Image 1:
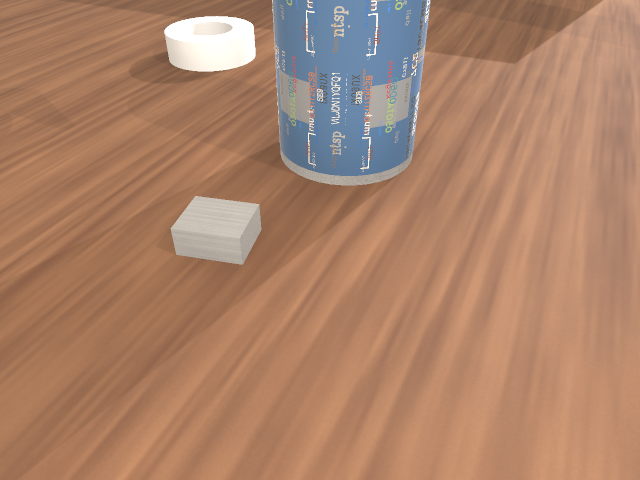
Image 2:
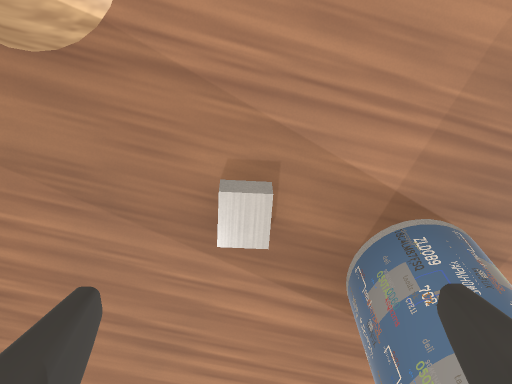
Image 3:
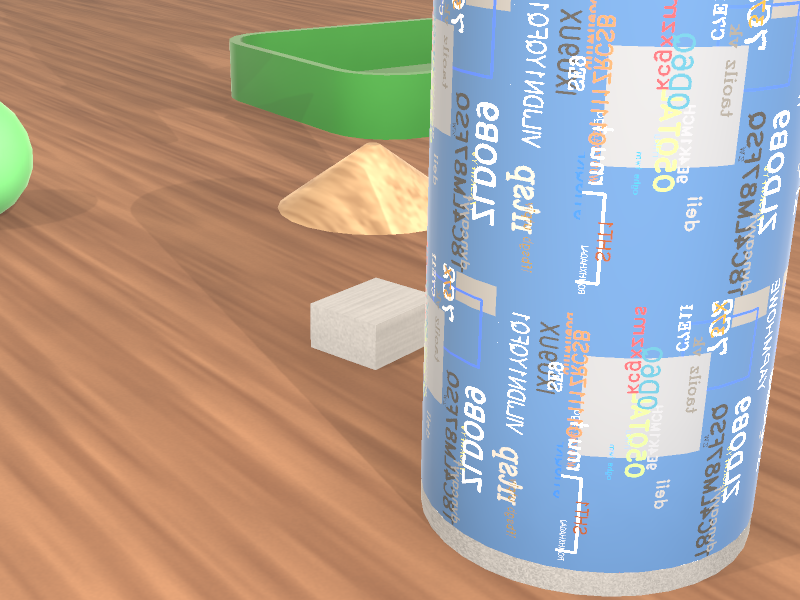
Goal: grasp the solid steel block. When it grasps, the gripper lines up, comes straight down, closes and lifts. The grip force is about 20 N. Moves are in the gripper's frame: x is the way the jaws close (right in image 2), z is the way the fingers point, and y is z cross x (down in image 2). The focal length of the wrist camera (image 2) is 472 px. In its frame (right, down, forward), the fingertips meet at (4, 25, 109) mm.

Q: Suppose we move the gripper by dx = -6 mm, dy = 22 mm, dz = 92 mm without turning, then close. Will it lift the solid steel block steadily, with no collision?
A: Yes.
